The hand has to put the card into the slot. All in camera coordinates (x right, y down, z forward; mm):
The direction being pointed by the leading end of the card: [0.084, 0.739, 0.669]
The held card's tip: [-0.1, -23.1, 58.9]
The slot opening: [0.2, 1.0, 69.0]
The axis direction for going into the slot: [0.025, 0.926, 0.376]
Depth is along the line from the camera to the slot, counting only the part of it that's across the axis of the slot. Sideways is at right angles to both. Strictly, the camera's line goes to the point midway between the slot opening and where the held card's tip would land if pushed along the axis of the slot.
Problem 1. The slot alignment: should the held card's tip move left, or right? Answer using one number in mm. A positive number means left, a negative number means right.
0.4
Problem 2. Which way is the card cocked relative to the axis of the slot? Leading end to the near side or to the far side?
Far side
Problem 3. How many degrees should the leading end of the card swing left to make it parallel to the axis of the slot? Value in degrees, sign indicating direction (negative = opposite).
4
